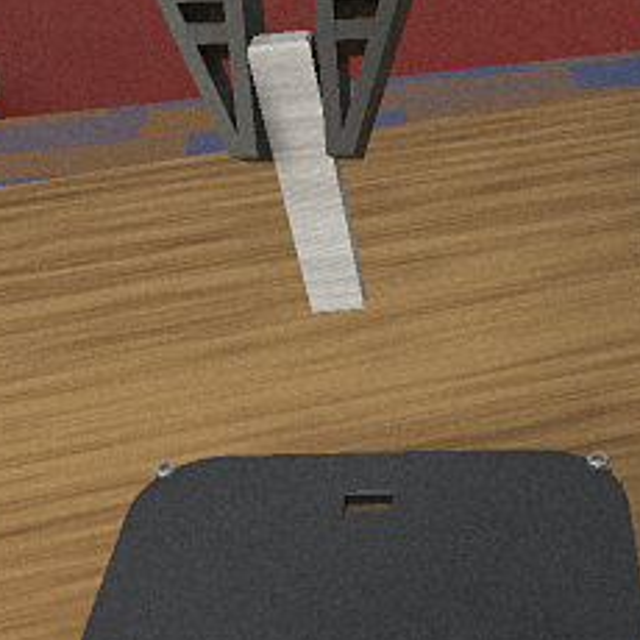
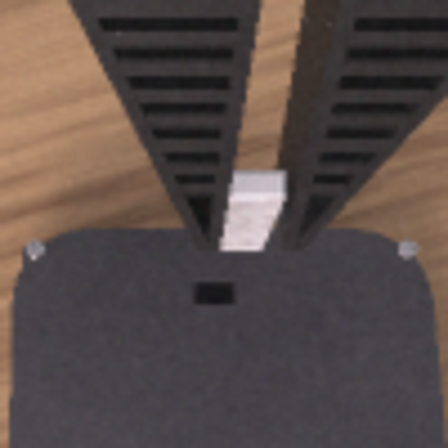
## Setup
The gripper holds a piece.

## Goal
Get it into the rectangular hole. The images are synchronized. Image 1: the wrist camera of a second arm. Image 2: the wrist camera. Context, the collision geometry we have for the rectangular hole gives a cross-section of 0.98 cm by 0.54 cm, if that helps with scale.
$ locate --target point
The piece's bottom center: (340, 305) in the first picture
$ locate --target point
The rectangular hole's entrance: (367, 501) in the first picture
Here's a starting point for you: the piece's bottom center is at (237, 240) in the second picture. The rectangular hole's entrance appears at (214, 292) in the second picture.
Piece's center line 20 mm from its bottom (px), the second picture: (244, 218)
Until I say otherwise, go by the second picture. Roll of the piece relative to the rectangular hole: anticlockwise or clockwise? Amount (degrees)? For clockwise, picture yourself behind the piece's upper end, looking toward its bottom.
0.0°
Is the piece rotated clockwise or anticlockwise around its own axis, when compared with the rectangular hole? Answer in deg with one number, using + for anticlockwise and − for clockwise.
0.0
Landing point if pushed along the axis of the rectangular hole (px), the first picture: (366, 497)
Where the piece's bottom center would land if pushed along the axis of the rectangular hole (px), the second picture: (212, 287)
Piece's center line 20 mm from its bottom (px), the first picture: (315, 198)
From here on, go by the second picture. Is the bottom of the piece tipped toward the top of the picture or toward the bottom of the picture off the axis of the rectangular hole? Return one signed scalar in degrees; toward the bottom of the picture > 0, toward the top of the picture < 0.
-3.2
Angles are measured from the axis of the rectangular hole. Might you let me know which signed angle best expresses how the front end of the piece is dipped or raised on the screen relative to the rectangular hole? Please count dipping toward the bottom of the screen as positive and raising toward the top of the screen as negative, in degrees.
-3.2°
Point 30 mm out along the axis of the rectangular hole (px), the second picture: (230, 263)
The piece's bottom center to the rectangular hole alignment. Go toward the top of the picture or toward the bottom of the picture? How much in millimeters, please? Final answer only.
1.3 mm down
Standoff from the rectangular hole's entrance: 44.4 mm
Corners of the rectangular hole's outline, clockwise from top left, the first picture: (345, 493), (391, 492), (390, 509), (343, 510)
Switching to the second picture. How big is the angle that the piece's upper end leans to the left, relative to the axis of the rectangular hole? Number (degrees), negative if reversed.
4.0
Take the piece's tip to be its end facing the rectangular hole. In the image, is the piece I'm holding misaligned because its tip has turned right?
Yes
